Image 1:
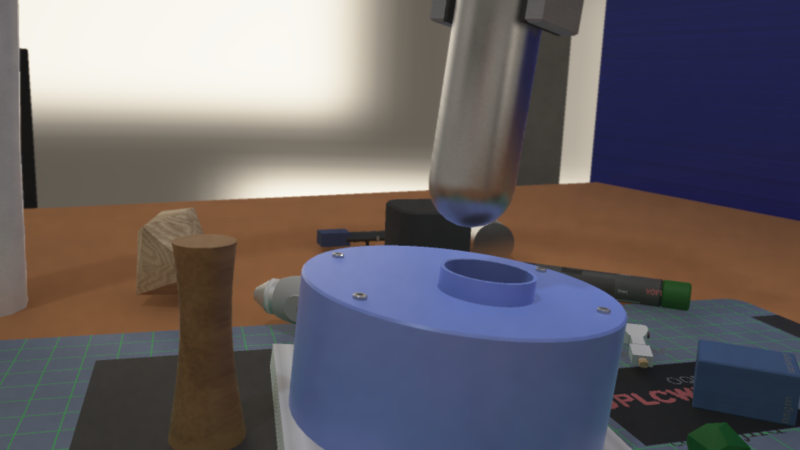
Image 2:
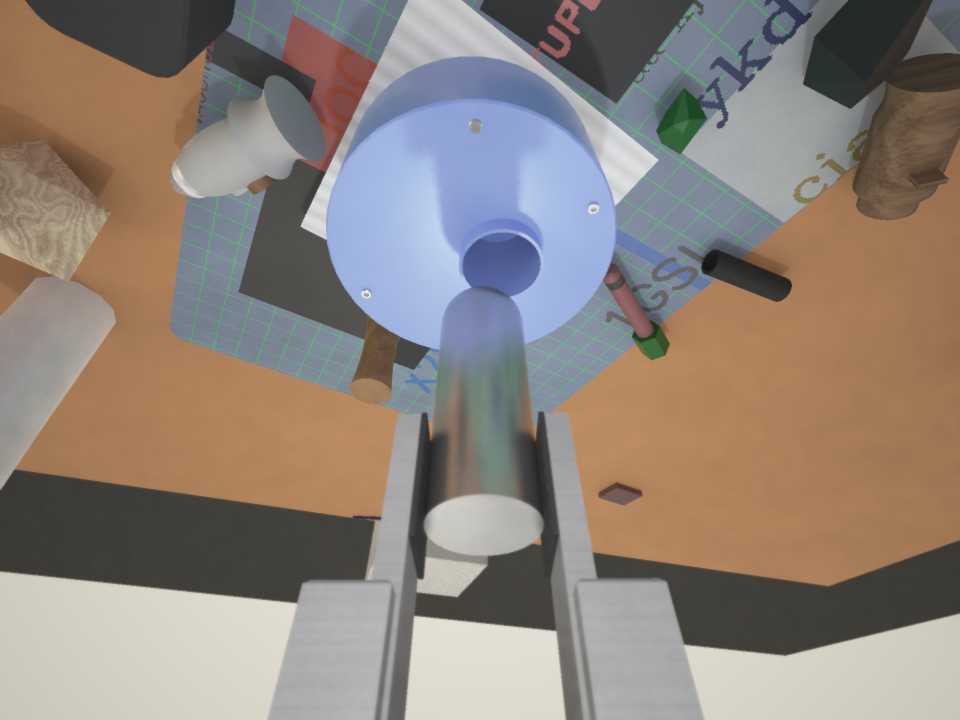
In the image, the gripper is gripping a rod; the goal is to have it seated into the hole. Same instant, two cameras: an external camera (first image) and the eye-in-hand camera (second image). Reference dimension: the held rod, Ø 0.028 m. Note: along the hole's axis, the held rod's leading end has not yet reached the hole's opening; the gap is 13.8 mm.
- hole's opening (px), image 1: x=488, y=270
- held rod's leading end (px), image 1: x=464, y=225
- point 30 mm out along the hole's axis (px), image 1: x=502, y=180
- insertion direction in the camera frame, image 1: [-0.12, 0.98, 0.18]
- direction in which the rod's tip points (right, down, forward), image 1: [-0.15, 0.98, 0.13]
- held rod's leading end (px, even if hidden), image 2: x=482, y=303
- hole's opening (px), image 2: x=501, y=266
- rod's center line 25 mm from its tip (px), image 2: x=482, y=348
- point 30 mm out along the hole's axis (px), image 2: x=505, y=319
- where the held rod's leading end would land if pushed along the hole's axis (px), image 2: x=481, y=280
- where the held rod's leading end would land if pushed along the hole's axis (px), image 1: x=459, y=266
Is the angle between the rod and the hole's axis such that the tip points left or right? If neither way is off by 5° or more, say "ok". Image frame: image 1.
ok
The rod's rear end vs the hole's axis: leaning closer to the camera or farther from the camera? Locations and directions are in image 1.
farther
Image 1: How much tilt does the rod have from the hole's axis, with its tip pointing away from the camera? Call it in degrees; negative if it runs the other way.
-3
